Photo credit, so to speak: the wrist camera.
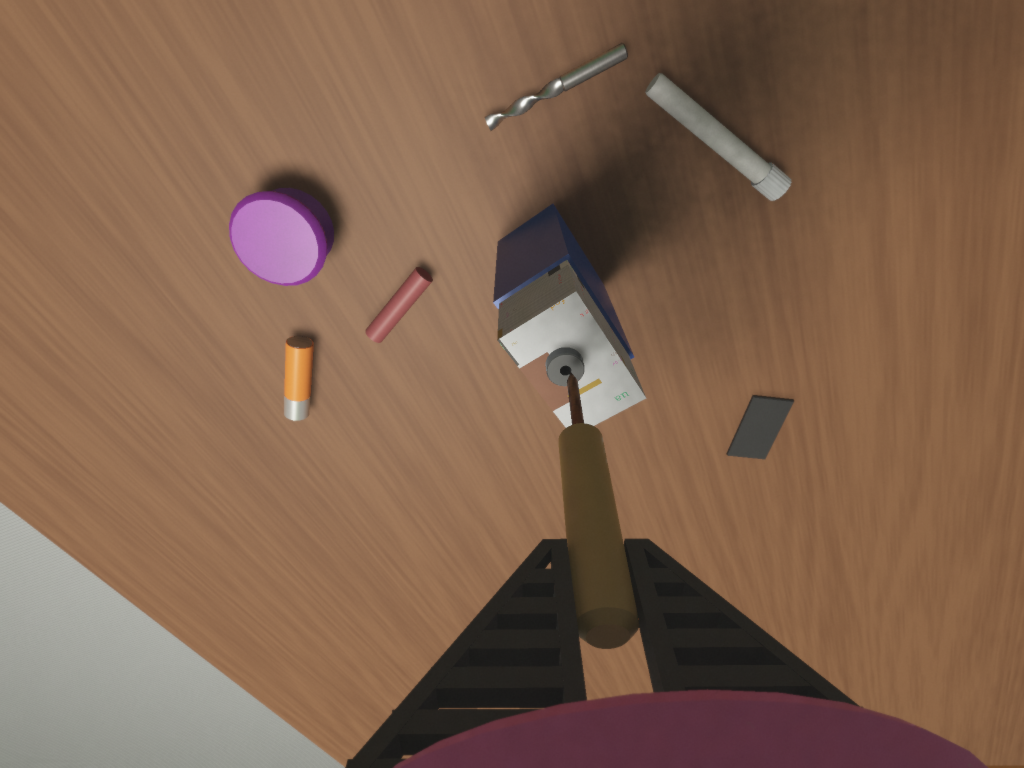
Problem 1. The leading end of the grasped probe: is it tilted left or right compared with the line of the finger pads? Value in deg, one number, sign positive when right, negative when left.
1
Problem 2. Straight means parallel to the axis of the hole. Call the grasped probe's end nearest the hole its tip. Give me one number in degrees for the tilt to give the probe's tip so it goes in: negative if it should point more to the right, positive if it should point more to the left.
+2°
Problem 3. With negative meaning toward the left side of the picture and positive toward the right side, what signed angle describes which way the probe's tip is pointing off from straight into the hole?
+2°
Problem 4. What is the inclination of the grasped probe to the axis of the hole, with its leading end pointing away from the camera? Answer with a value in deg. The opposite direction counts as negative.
-1
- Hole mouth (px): [565, 370]
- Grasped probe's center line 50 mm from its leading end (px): [586, 482]
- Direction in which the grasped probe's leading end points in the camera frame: [0.02, -0.55, 0.83]
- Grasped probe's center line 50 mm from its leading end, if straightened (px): [591, 477]
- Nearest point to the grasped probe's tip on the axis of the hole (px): [566, 375]
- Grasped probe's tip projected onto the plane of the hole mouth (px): [570, 368]
